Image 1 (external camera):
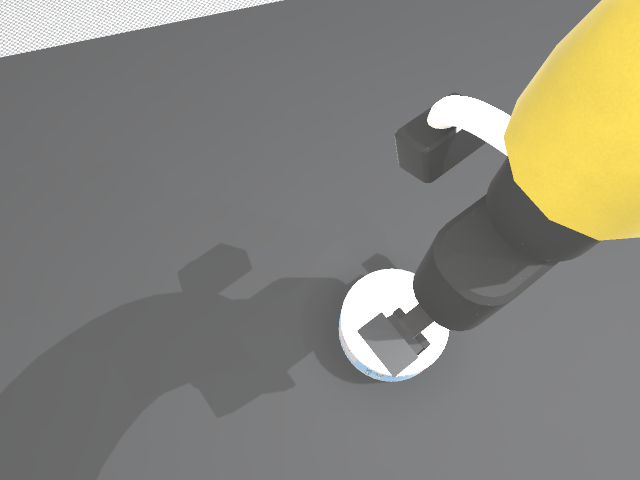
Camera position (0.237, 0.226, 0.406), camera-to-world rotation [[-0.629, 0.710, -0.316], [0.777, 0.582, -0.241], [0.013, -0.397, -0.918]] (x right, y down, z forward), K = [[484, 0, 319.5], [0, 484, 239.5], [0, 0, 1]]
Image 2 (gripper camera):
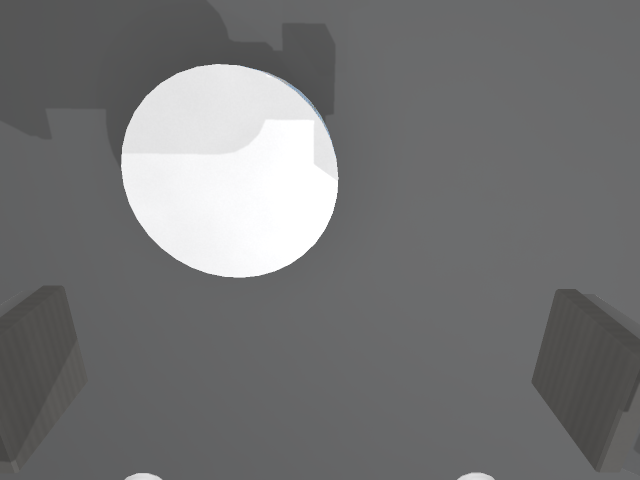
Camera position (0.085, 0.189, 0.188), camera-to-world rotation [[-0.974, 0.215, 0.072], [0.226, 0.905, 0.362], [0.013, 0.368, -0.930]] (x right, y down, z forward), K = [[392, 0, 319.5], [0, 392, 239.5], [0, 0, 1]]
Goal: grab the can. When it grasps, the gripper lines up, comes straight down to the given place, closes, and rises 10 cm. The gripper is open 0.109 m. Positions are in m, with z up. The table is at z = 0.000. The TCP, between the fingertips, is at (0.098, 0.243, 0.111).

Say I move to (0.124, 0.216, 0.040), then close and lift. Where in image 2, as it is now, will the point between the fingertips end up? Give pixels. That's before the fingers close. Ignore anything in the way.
(231, 182)

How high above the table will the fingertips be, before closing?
0.040 m

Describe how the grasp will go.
The fingers miss it, and close on air.
